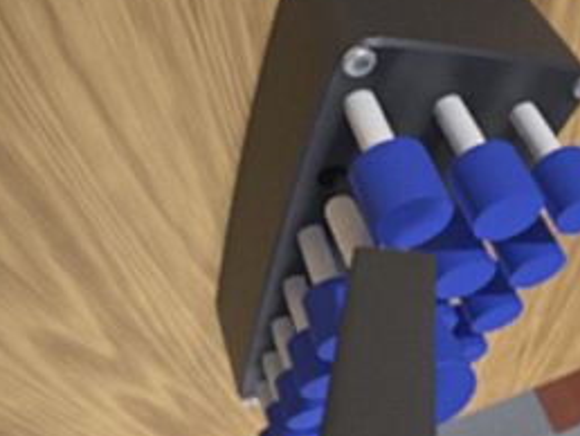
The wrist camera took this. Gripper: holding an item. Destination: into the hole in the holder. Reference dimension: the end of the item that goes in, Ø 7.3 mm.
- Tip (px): [340, 209]
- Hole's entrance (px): [332, 176]
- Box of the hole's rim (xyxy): [316, 164, 347, 187]
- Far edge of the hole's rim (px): [335, 185]
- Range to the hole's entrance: 15.9 cm
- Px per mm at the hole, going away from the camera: 2.4
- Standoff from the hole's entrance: 12.9 mm
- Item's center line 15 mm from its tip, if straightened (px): [358, 258]
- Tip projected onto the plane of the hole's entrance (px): [326, 171]

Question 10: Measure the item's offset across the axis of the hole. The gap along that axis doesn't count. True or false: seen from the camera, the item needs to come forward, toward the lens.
False

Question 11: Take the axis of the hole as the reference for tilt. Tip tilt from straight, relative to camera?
19° away from the camera.

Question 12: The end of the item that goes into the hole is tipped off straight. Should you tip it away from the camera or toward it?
toward
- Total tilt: 19°
